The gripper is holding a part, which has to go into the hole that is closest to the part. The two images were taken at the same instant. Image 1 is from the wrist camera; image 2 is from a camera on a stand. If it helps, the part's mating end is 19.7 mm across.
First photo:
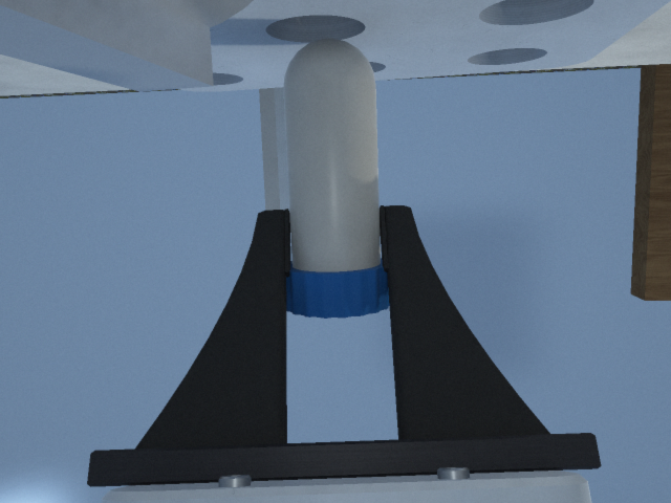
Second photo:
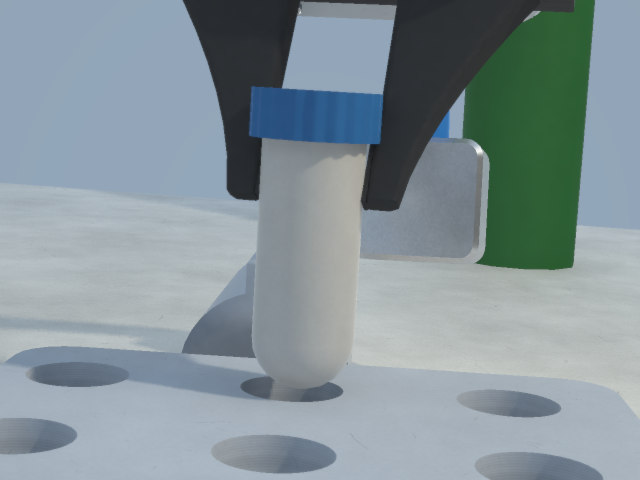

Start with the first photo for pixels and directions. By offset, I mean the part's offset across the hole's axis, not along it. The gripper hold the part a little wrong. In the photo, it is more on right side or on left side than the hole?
Right side
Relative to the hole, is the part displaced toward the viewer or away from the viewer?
Away from the viewer
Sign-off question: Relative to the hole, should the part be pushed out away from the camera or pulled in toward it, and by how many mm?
In toward the camera, 3.1 mm
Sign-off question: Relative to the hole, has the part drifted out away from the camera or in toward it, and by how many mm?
Out away from the camera, 3.1 mm
